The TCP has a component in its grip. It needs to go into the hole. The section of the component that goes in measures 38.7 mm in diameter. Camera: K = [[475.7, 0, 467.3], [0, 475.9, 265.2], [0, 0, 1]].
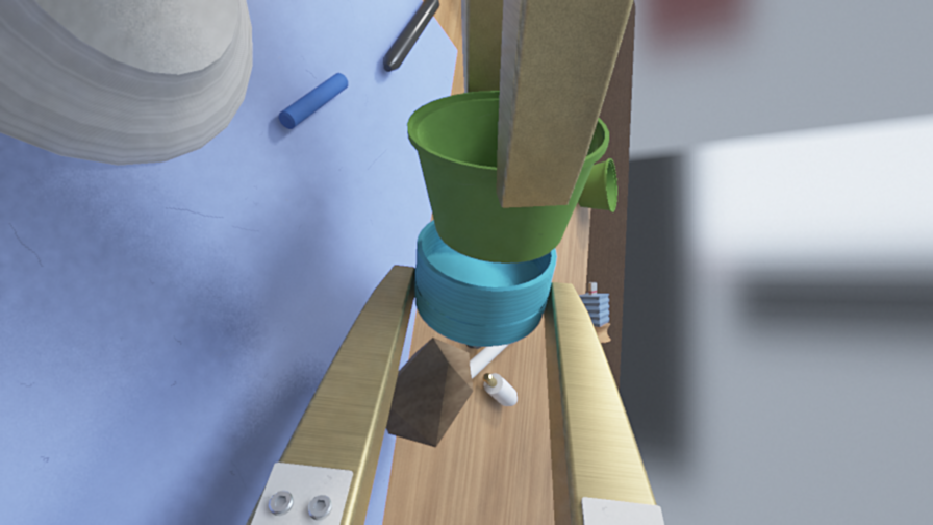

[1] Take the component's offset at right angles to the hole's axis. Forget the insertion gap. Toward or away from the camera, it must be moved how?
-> Away from the camera
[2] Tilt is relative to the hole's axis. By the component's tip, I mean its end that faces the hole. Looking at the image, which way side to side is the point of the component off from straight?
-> Right
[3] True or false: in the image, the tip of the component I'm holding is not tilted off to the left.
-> True
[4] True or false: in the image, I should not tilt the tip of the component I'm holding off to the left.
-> False
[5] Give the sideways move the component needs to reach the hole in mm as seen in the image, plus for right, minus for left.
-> -2.8 mm
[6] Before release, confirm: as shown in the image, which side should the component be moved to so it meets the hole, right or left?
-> Left
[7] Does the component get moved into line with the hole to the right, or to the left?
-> left
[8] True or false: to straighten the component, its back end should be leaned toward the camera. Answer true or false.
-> false
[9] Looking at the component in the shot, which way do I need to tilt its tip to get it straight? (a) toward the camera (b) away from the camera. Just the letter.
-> a
